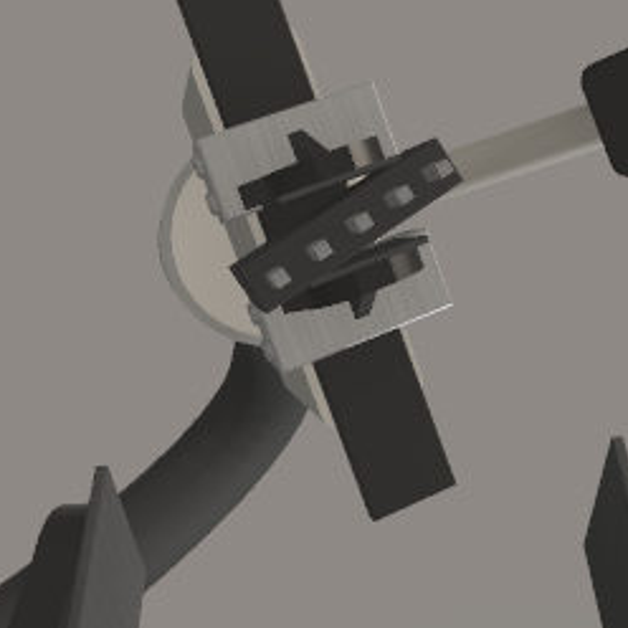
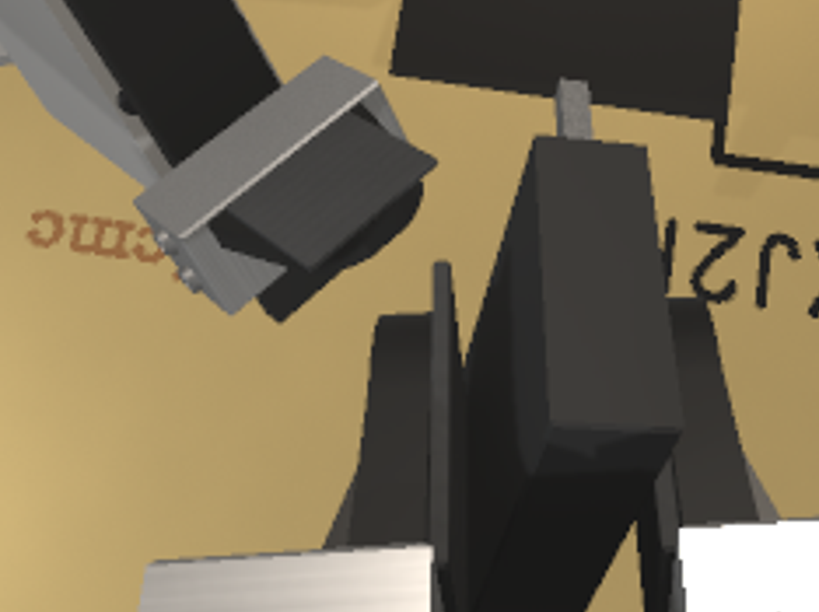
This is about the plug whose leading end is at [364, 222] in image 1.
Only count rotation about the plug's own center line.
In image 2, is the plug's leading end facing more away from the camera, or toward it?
Away
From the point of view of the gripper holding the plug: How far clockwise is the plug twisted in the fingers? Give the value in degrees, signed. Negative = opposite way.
+13.2
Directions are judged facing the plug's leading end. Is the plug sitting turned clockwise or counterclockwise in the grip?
Counterclockwise
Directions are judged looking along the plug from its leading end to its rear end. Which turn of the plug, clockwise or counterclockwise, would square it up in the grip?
Clockwise
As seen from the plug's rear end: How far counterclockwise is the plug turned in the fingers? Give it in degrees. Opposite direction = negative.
-13.2
